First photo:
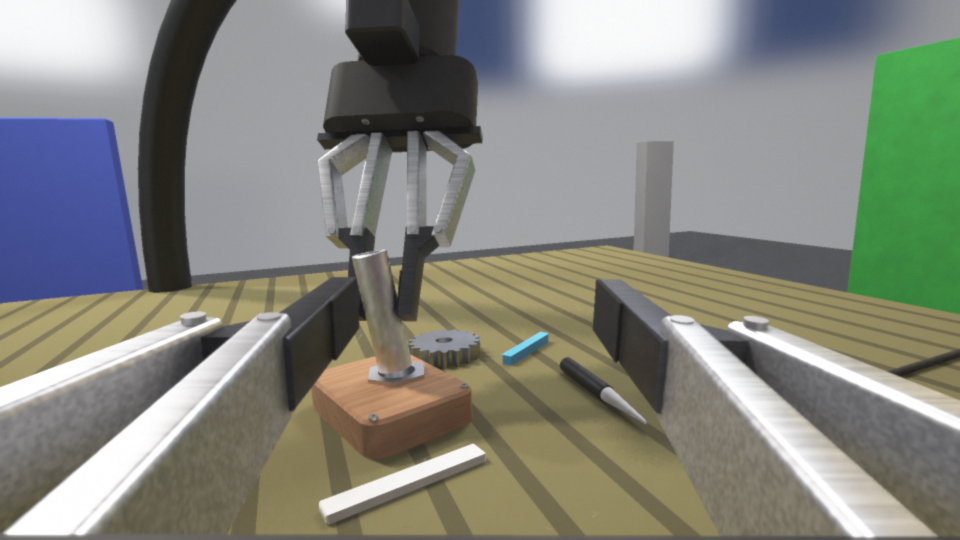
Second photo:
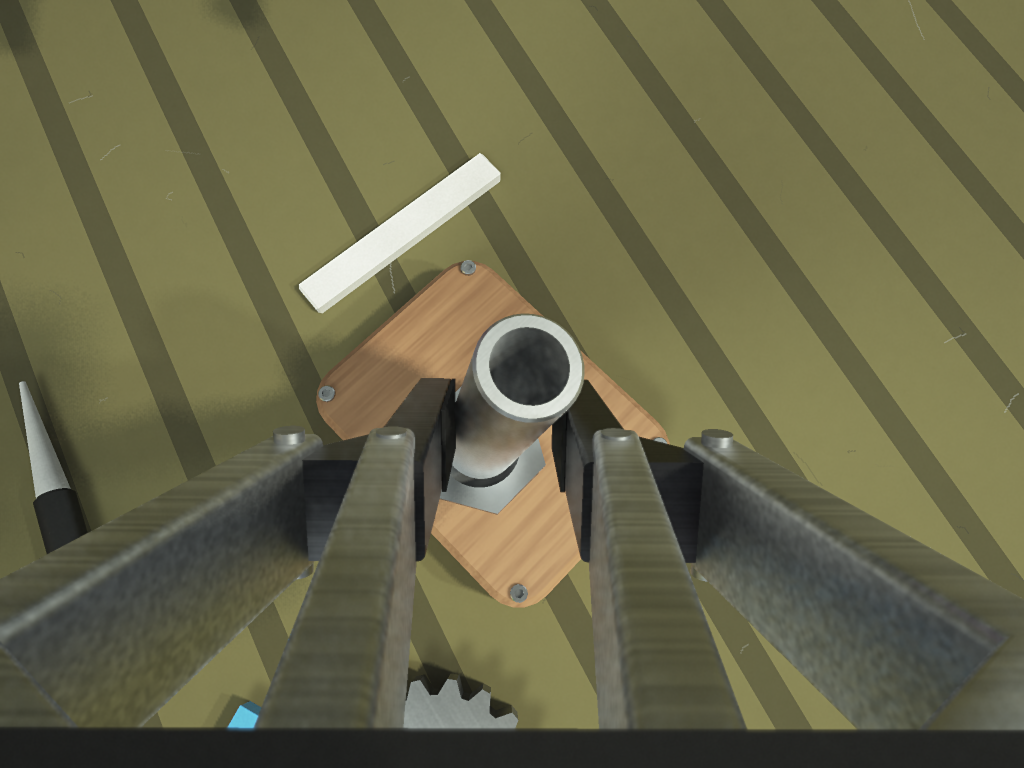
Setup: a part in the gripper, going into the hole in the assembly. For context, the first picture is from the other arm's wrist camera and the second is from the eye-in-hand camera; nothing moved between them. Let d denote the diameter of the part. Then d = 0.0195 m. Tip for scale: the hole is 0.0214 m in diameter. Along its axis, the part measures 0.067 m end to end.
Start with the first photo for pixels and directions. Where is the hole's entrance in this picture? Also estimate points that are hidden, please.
[396, 370]
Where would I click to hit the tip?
[395, 366]
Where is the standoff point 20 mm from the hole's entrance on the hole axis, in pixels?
[394, 337]
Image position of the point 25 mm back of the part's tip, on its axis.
[385, 325]
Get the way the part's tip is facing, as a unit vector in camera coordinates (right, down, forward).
[0.18, 0.97, 0.18]
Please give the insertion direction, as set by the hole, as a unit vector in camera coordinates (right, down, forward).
[0.03, 0.98, 0.21]
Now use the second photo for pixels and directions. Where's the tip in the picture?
[480, 441]
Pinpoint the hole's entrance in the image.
[480, 447]
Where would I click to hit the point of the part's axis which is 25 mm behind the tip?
[494, 420]
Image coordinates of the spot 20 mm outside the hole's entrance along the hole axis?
[477, 431]
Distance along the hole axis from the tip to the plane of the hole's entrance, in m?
0.0027 m
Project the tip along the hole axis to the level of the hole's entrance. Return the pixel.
[481, 443]
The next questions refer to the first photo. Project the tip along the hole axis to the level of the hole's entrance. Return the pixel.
[395, 371]
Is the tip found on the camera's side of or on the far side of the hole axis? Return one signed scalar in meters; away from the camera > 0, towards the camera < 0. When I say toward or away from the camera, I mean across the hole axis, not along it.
-0.0008
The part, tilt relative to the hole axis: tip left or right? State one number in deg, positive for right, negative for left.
8
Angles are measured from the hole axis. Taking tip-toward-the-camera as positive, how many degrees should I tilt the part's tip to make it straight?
-3 degrees
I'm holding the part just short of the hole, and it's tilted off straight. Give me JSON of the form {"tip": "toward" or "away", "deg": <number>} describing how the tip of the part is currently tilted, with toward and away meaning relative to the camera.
{"tip": "toward", "deg": 3}
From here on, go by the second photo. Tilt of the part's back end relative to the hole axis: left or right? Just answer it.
right
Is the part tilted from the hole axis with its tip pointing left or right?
left
